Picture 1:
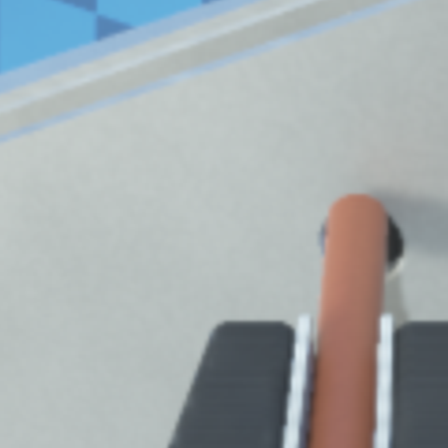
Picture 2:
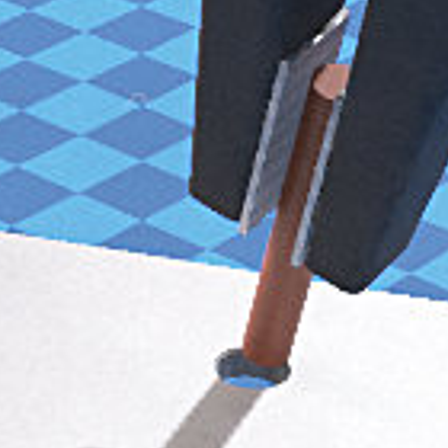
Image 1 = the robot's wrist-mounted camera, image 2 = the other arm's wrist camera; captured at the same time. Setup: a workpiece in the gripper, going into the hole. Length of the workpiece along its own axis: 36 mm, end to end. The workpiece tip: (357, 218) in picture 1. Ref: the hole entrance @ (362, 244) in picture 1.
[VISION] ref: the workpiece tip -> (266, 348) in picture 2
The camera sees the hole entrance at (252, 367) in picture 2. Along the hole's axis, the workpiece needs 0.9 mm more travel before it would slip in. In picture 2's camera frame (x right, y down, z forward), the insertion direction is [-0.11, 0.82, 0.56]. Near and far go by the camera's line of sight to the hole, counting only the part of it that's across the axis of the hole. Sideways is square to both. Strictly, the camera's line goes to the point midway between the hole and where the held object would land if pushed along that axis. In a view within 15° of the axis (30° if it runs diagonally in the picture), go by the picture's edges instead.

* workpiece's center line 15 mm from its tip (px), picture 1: (350, 328)
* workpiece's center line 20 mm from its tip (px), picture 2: (304, 209)
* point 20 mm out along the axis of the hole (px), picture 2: (269, 194)
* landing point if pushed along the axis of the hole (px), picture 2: (265, 355)
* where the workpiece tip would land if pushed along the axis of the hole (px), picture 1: (360, 214)
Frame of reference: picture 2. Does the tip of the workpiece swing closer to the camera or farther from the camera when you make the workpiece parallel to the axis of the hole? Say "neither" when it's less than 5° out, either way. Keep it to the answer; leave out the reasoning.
closer
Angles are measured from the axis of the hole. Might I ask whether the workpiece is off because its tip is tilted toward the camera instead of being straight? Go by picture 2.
No
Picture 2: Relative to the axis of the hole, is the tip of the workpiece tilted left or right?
left
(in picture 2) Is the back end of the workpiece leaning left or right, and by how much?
Right, 6°
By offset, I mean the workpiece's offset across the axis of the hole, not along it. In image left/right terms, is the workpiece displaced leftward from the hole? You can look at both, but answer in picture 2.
No
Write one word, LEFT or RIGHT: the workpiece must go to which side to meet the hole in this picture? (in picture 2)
LEFT
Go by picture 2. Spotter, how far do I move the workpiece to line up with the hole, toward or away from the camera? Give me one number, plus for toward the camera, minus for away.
+2.6 mm
